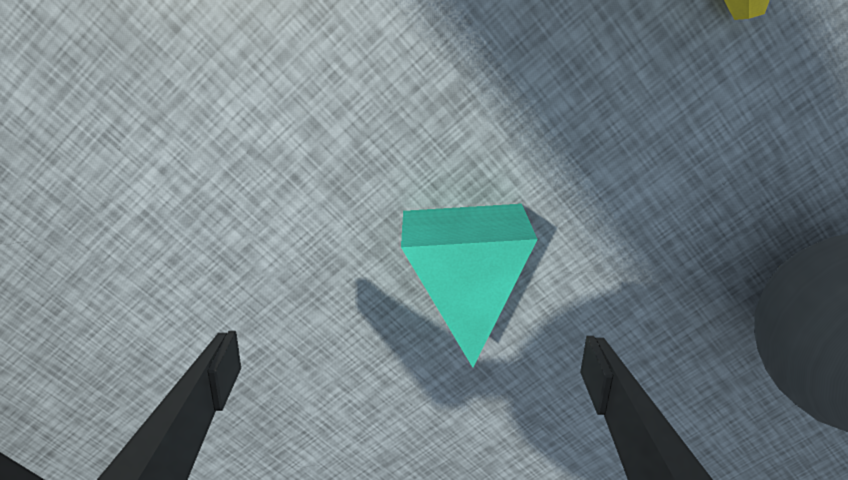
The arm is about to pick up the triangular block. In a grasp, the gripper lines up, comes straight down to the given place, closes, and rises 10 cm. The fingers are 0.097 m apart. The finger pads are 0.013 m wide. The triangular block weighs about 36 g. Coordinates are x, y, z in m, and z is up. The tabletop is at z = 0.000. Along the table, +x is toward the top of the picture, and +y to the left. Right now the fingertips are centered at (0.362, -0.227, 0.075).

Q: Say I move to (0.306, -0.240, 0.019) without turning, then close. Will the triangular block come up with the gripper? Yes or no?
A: No

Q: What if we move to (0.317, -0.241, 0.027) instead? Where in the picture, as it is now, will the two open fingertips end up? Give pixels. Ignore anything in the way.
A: (325, 371) and (572, 374)

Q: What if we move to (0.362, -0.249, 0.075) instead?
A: (315, 348) and (657, 353)

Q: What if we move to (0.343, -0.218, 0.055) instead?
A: (236, 359) and (530, 363)

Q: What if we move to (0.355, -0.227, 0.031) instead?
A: (277, 290) and (548, 294)

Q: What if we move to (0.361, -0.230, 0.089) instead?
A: (236, 382) and (605, 386)

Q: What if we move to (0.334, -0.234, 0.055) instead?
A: (288, 381) and (577, 384)

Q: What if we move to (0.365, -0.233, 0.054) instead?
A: (274, 301) and (581, 305)
